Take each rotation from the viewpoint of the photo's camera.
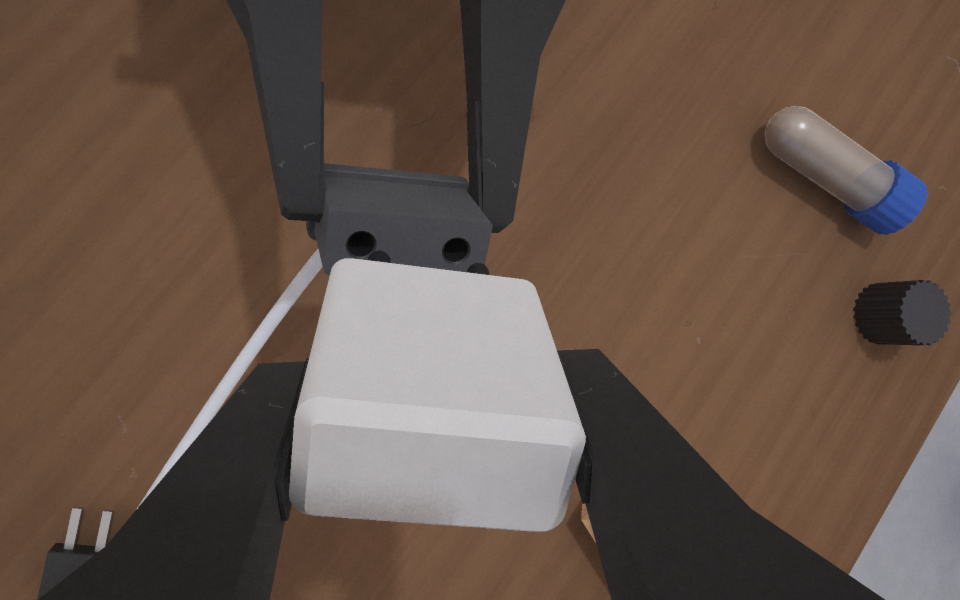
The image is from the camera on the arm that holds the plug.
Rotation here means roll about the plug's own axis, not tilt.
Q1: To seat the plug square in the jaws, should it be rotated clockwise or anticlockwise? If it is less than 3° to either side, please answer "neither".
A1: anticlockwise
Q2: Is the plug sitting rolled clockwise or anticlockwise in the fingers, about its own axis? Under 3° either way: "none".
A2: clockwise
